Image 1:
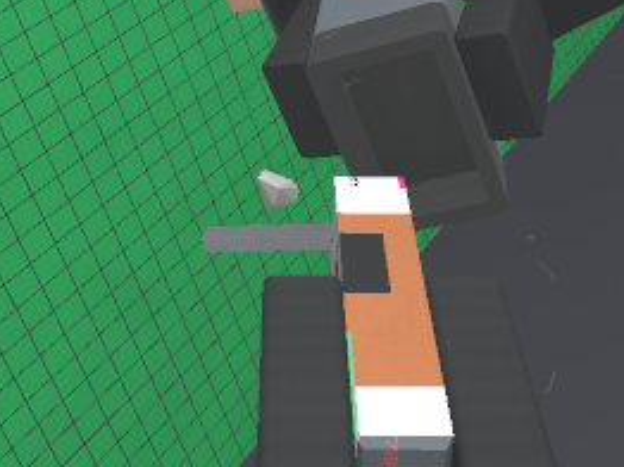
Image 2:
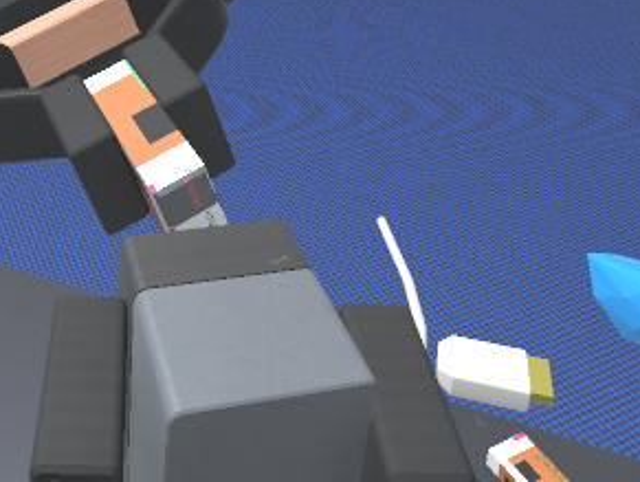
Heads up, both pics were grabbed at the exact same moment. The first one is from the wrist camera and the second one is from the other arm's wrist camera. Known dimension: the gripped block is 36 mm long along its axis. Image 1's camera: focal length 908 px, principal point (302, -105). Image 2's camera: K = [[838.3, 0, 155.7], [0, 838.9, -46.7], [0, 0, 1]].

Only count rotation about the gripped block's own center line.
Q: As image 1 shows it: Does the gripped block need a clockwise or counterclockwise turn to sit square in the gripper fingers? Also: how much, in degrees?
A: 0°

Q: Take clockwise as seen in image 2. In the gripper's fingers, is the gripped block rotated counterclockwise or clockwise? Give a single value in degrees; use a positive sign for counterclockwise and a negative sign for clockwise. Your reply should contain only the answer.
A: 0

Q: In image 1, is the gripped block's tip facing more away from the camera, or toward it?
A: away
